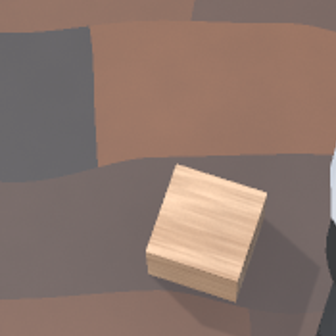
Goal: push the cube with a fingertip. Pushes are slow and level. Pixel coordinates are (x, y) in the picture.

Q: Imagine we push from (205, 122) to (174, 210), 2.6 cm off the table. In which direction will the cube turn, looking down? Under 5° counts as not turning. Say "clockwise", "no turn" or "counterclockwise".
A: counterclockwise
